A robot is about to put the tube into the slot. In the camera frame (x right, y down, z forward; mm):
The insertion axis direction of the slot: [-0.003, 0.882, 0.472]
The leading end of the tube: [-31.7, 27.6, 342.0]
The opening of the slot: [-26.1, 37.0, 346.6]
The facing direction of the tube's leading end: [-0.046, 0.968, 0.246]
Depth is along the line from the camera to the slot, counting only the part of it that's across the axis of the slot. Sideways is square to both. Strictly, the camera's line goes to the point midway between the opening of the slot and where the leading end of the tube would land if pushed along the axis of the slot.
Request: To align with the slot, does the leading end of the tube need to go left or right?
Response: Right

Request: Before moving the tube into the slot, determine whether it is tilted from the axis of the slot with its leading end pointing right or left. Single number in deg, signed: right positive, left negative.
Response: -3.8

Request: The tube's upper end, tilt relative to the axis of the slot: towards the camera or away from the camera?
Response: Away

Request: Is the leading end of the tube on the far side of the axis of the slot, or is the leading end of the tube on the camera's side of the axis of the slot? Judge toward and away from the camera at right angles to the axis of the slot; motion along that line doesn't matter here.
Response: Far side
